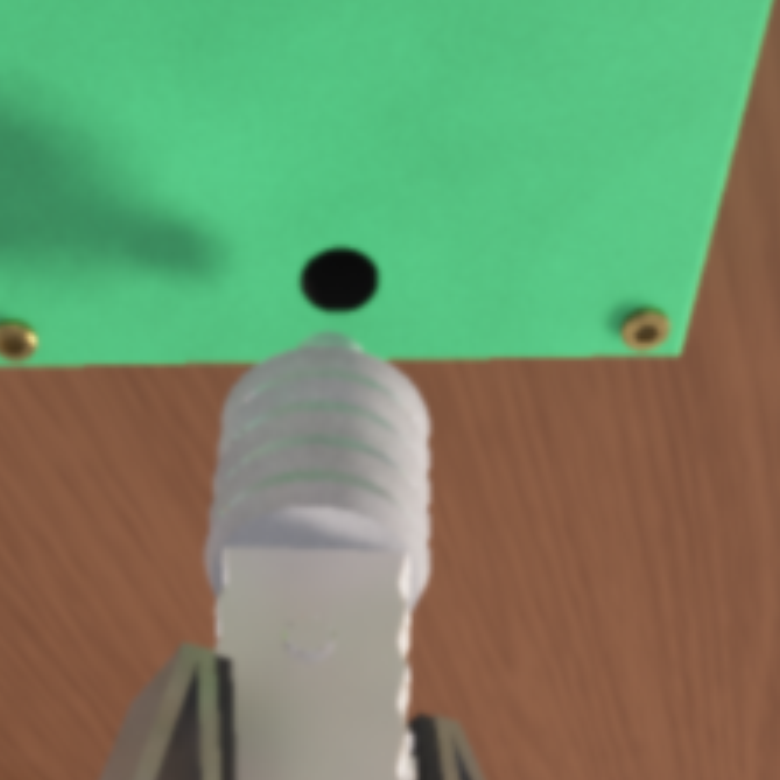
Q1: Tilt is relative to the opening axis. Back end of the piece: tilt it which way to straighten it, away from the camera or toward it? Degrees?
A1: Away from the camera, 3°

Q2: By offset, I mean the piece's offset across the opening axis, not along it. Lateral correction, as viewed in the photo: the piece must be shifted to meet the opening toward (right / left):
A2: Right

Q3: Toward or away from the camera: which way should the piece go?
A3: Toward the camera

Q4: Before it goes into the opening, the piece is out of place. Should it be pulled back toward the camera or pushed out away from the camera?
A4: Pulled back

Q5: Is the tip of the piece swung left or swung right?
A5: It's swung right.
